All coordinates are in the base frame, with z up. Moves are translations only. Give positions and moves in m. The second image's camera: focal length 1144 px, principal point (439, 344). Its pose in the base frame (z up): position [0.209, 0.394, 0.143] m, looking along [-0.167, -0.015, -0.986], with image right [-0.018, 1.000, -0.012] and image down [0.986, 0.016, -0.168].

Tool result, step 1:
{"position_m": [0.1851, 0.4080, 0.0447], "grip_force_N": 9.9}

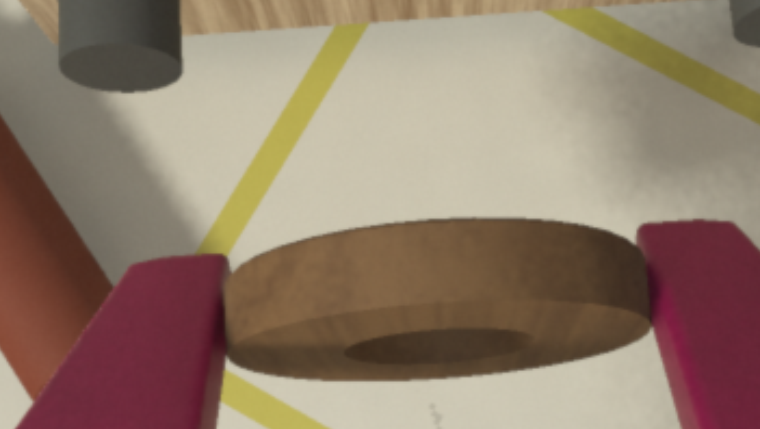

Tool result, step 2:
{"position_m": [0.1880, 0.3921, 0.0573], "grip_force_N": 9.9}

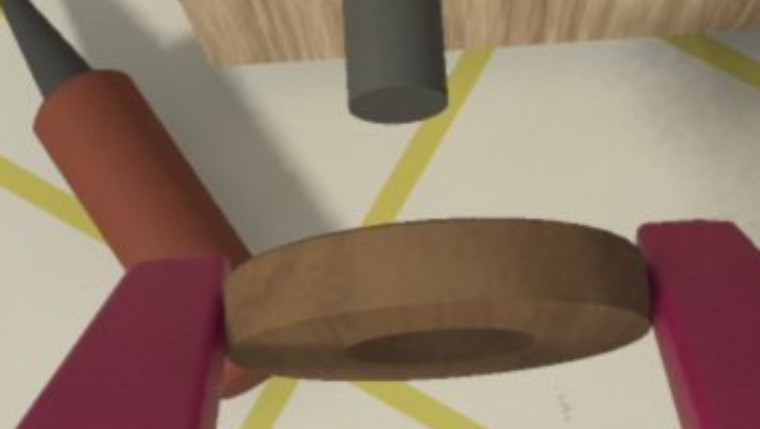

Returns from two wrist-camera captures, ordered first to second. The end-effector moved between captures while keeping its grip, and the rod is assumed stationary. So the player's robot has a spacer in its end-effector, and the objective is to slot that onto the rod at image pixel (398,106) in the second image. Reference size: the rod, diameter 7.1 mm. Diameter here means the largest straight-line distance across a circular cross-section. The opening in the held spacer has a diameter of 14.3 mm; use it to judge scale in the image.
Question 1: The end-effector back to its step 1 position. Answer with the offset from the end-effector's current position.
[-0.0029, 0.0159, -0.0126]
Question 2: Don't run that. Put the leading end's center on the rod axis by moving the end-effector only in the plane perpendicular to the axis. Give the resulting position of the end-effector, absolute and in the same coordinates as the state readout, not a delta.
[0.1881, 0.3904, 0.0643]
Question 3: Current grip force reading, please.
9.9 N
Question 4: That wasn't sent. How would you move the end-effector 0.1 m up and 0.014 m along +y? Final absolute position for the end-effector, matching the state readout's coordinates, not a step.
[0.1880, 0.4061, 0.1573]
